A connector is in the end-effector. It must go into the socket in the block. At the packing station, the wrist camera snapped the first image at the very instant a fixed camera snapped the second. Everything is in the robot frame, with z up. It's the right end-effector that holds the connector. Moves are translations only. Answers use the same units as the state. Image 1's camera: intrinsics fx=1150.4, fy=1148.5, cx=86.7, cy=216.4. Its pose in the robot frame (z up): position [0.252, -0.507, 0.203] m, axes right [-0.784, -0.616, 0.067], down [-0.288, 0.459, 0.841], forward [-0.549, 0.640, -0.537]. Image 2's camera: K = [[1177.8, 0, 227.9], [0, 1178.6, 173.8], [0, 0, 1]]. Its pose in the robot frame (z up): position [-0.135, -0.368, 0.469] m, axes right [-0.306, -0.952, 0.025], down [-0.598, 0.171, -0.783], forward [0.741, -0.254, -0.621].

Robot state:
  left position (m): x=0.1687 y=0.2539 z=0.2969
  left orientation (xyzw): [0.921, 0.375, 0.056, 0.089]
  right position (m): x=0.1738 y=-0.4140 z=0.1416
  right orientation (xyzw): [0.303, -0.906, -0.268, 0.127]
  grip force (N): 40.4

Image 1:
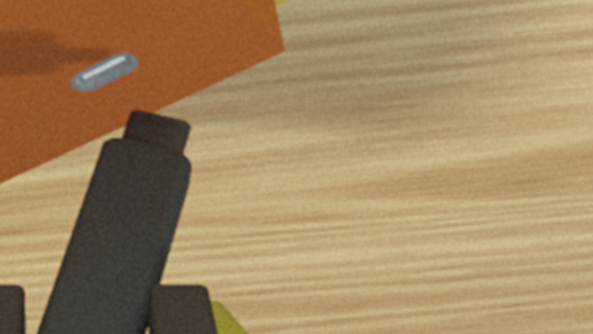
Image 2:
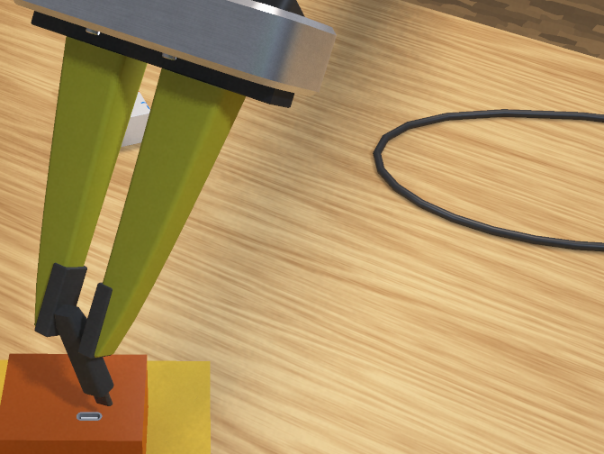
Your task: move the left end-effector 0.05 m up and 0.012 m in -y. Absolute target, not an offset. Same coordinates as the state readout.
x=0.1687 y=0.2419 z=0.3469
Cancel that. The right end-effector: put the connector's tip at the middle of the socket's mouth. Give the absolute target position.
x=0.1776 y=-0.4082 z=0.1314
